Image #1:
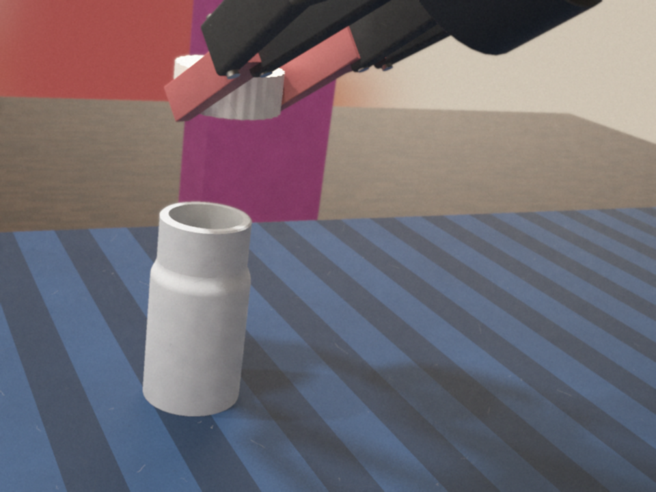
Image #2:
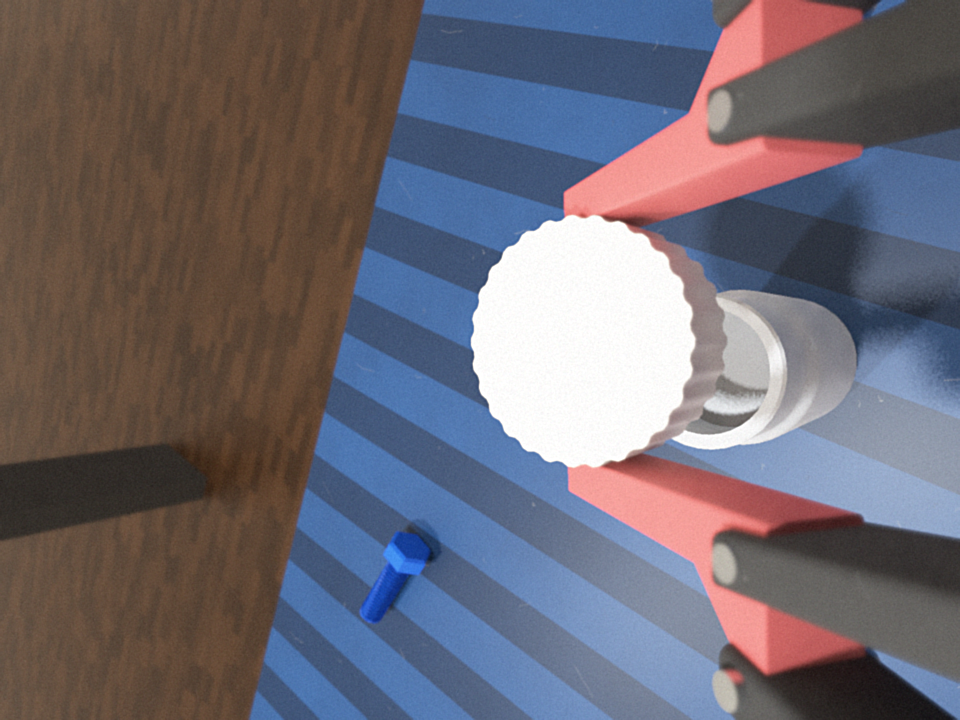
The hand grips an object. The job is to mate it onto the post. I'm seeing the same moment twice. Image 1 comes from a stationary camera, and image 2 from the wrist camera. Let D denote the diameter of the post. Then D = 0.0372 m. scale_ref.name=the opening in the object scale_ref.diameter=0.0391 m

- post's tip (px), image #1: (206, 216)
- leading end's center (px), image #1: (226, 106)
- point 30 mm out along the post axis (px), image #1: (212, 144)
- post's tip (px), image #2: (703, 371)
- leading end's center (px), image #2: (613, 341)
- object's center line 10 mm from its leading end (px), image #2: (588, 341)
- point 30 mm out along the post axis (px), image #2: (653, 377)
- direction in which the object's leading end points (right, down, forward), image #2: [0.60, -0.03, 0.80]
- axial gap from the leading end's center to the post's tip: 44 mm
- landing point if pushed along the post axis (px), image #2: (694, 339)
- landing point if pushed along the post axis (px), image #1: (217, 211)
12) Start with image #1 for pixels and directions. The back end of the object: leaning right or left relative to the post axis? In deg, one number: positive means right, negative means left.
0
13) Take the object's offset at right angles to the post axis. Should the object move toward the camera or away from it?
toward
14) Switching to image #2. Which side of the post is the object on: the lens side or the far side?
the far side
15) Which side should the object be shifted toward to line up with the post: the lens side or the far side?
the lens side
